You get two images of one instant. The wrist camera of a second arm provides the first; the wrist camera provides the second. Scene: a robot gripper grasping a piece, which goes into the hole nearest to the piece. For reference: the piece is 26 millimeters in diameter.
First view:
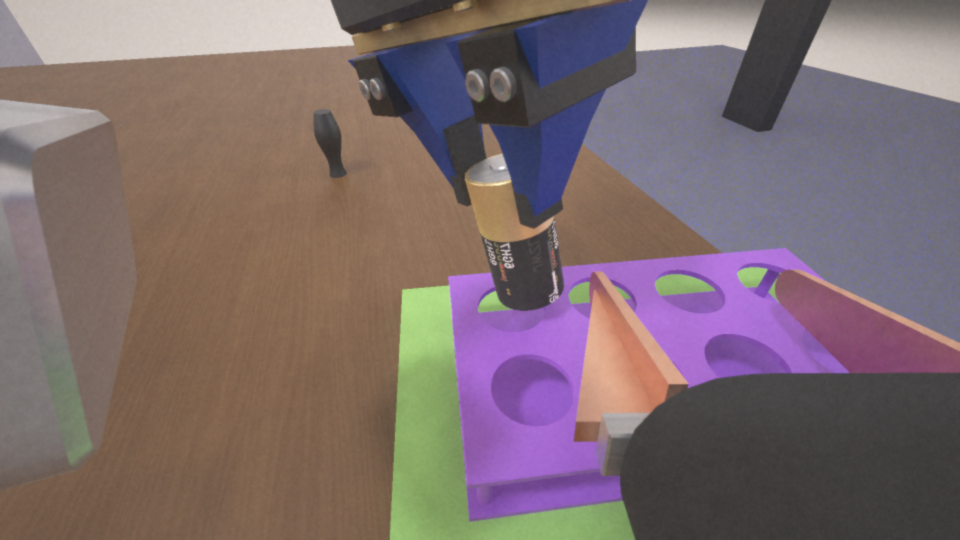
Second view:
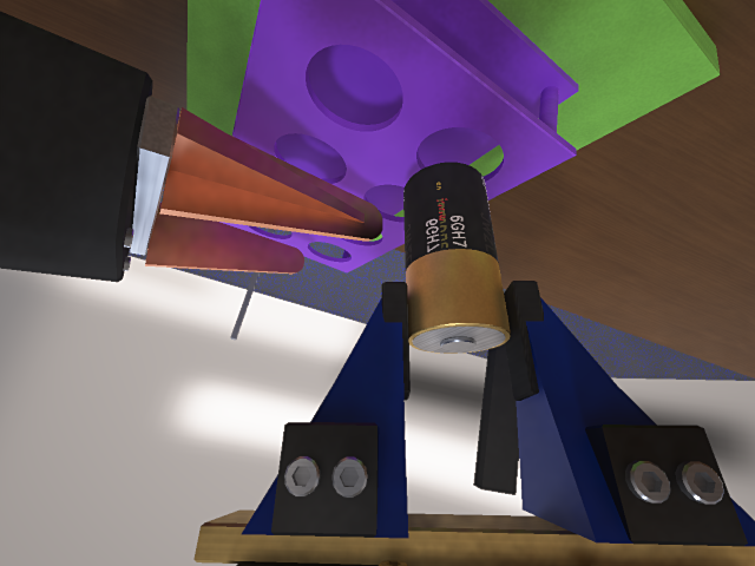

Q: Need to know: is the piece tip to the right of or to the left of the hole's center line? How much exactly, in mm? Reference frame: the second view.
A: Left, 3.0 mm
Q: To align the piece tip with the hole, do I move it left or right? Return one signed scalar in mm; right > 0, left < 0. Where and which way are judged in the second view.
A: 3.0
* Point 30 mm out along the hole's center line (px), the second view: (444,246)
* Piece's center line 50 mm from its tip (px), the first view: (504,166)
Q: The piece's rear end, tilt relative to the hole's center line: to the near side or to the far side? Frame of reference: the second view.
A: Near side
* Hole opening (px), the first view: (511,306)
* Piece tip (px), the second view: (443,191)
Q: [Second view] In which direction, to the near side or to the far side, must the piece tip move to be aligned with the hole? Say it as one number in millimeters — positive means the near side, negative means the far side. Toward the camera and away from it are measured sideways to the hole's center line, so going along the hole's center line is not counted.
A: 6.8
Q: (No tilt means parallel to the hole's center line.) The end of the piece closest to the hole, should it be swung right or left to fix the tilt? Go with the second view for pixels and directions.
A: It should be swung right.
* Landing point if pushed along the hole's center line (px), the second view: (446,173)
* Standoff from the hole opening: 7.3 mm
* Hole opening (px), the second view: (458,160)
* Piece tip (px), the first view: (530,288)
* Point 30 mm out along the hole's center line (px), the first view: (514,244)
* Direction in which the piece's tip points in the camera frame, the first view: [0.23, 0.80, 0.55]
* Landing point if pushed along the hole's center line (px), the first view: (528,302)
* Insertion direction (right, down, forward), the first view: [0.01, 0.77, 0.64]
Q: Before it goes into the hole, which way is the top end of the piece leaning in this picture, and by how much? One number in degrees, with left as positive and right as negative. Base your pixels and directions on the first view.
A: 13°
